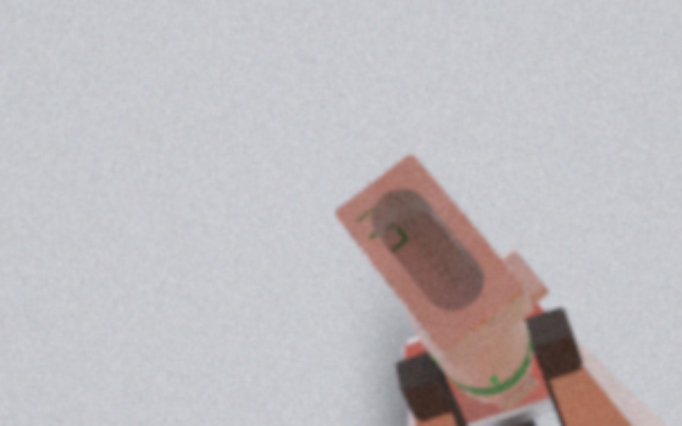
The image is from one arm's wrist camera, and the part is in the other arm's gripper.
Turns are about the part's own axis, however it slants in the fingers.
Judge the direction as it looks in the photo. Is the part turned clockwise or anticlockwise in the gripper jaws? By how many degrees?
20 degrees anticlockwise

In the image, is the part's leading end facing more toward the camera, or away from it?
toward

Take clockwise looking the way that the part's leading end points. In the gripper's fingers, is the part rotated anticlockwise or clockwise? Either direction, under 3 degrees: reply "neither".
clockwise

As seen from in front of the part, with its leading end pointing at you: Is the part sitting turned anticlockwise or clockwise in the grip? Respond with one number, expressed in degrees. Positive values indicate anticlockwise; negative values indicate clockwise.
20
